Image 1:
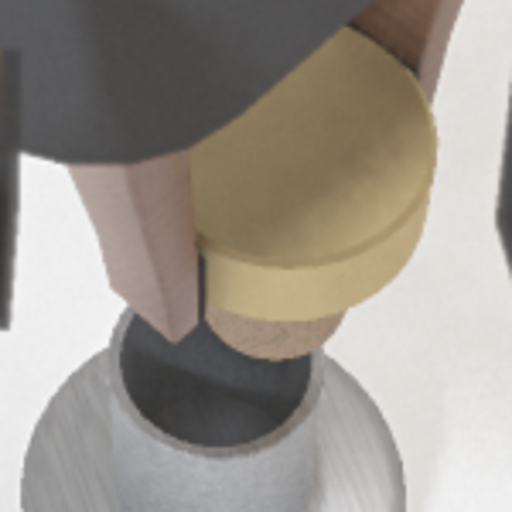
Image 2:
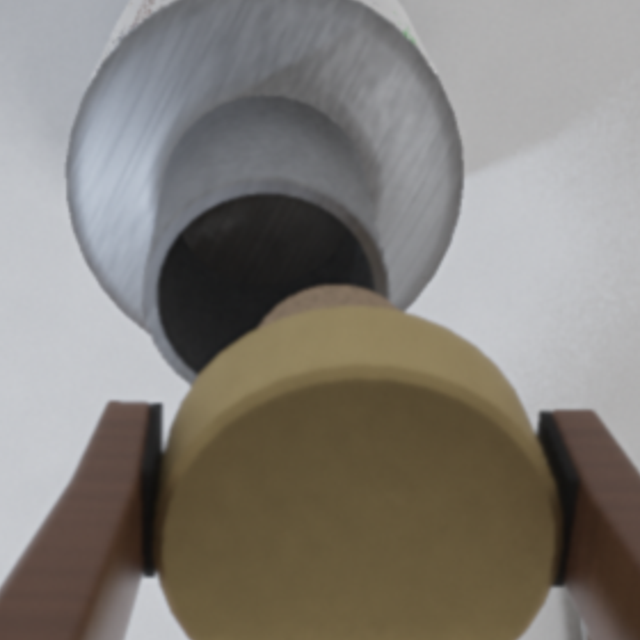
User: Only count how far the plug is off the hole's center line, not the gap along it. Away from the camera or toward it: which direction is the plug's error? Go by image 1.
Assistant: Away from the camera.
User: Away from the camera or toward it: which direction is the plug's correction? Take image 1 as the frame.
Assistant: Toward the camera.
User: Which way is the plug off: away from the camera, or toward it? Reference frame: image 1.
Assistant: away
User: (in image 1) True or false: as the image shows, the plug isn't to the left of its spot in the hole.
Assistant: True
